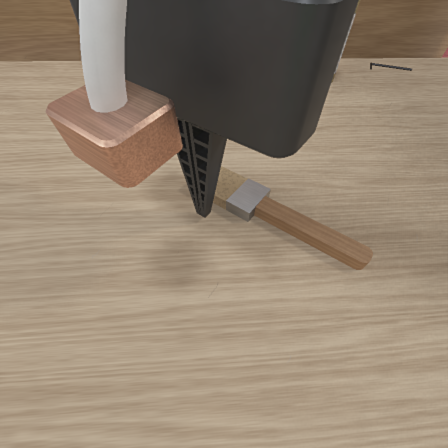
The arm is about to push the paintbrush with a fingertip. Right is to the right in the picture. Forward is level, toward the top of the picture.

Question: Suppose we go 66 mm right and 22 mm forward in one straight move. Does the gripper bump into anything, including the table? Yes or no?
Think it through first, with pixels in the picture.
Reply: Path of the gripper's tip: [203, 212] to [271, 197]
Height above the table: 6 mm to 6 mm
After 19 mm, a finger hits the paintbrush at [229, 202].
Answer: Yes
